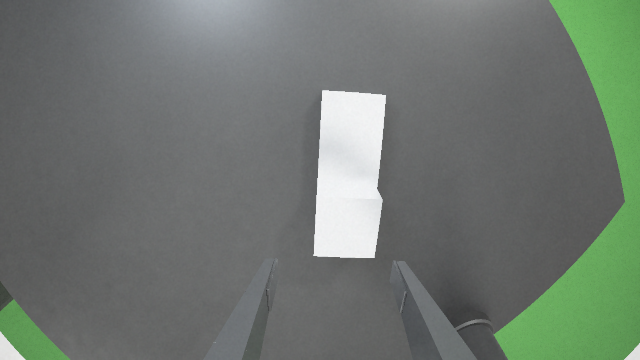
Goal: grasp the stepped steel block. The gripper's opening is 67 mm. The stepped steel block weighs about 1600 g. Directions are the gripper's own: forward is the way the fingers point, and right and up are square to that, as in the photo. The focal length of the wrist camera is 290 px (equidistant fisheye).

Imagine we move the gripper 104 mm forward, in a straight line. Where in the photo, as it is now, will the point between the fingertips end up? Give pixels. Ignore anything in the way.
(331, 205)

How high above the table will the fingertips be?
16 mm

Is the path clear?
No
